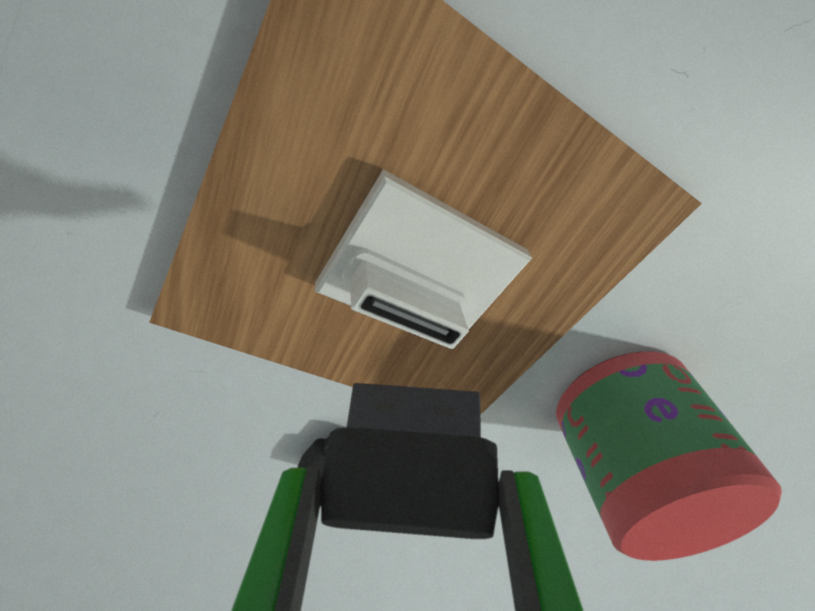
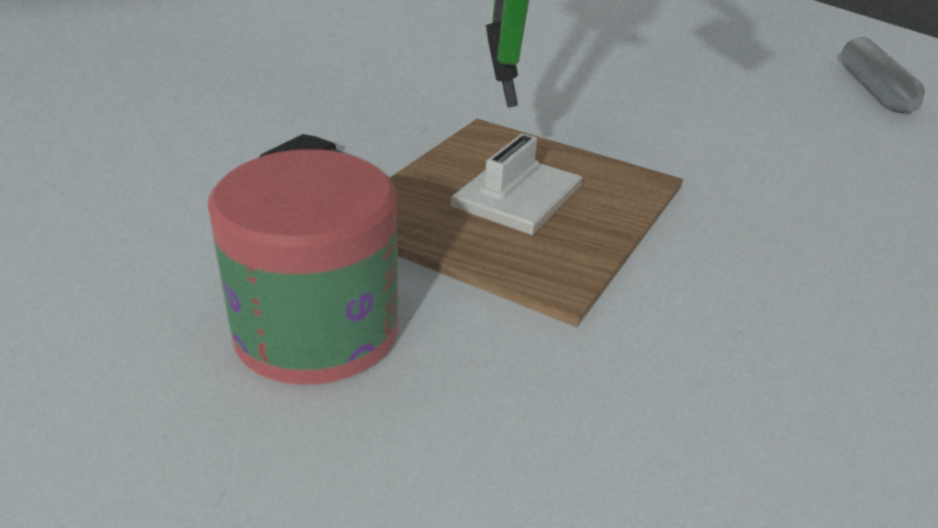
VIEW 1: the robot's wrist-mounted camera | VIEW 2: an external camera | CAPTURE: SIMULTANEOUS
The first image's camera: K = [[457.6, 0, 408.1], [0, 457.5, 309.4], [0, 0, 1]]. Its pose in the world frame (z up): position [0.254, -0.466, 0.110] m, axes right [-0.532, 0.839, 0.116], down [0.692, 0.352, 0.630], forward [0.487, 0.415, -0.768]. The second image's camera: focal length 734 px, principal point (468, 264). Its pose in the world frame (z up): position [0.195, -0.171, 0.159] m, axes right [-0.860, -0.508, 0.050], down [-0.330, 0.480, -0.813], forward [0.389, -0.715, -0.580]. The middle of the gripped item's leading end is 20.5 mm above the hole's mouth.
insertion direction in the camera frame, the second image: [-0.05, 0.81, 0.58]
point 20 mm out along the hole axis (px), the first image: (423, 381)
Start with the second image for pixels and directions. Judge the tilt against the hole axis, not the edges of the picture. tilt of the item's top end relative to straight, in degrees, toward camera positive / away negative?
-9°
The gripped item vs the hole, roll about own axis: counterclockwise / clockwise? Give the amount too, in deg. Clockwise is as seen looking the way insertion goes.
32° counterclockwise
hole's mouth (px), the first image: (412, 321)
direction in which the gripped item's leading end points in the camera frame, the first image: [0.07, -0.81, 0.58]
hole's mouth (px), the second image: (512, 148)
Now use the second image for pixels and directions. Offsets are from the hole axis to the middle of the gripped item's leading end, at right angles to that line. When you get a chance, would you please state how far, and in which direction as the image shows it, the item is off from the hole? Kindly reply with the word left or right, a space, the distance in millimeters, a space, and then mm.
left 2.5 mm
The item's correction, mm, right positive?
2.5 mm
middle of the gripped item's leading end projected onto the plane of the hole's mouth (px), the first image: (405, 328)
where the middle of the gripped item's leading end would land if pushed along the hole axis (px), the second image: (506, 146)
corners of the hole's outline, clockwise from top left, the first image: (368, 294), (461, 333), (451, 344), (358, 307)
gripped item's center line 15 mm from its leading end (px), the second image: (503, 60)
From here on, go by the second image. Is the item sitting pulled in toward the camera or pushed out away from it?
Pushed out away from the camera, 1.4 mm.
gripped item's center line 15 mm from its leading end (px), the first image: (411, 460)
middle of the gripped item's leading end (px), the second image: (510, 99)
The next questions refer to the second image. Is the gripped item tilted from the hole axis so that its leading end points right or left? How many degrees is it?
16° right
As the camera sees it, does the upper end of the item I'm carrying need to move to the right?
Yes
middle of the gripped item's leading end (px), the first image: (416, 390)
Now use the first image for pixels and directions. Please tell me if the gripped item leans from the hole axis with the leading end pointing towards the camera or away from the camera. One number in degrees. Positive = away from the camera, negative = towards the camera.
-14
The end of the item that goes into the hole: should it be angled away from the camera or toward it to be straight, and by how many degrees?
Away from the camera, 14°
